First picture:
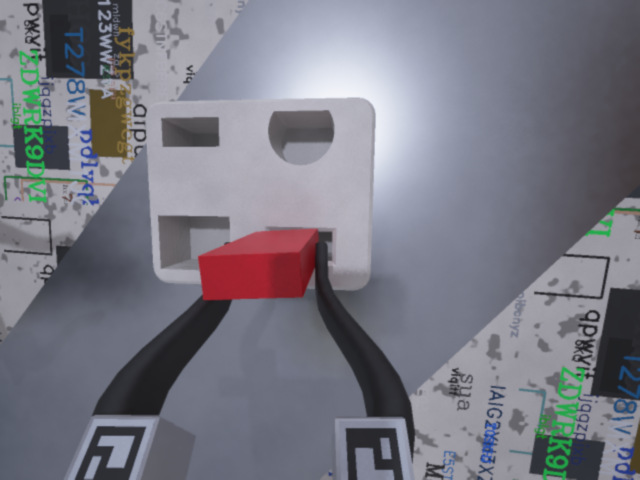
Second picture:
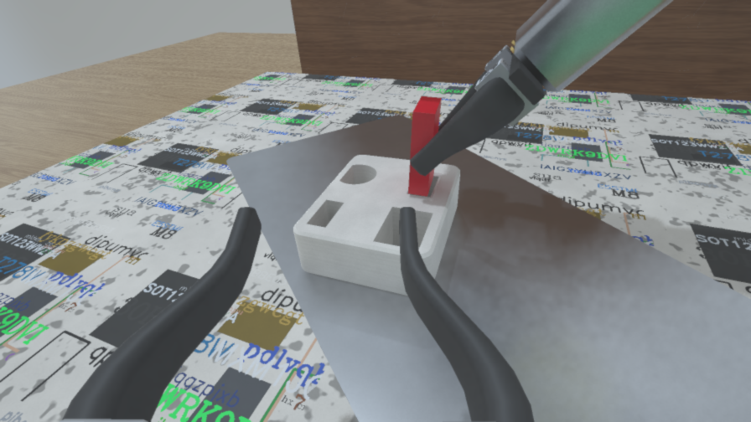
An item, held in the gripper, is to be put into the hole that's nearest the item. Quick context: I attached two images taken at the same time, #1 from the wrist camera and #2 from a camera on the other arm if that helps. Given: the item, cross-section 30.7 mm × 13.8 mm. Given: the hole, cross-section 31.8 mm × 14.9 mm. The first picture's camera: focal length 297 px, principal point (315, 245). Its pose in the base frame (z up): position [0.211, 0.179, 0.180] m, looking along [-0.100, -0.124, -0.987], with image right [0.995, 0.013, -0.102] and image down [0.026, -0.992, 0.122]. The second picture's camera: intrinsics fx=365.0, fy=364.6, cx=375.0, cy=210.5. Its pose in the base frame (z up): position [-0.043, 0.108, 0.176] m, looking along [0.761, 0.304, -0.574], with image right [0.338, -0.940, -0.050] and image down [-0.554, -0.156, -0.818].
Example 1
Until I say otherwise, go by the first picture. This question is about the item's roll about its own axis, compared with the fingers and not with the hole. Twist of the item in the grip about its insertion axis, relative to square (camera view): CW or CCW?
CCW
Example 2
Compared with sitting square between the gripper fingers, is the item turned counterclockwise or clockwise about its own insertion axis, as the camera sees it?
Counterclockwise
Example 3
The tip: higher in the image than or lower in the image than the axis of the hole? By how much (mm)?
Higher, 1.4 mm
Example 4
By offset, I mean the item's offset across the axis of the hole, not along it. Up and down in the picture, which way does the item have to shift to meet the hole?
Down
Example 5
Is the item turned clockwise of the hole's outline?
No.
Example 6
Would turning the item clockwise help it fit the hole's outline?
Yes.
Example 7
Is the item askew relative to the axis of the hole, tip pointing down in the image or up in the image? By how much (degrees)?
Up, 2.7 degrees
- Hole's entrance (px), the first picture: (300, 246)
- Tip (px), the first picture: (287, 243)
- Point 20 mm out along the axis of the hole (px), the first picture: (293, 251)
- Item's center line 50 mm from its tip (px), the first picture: (259, 268)
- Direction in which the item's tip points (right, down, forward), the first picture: [0.10, -0.17, 0.98]
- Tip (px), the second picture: (421, 184)
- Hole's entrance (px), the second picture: (424, 183)
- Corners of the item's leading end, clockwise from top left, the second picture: (415, 172), (433, 175), (427, 196), (408, 193)
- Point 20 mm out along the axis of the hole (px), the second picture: (425, 159)
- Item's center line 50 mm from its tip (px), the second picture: (426, 118)
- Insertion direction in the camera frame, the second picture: [0.05, 0.82, 0.57]
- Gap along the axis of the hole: 2.4 mm
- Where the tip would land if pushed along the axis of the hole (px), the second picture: (421, 186)
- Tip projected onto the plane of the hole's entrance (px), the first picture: (288, 243)
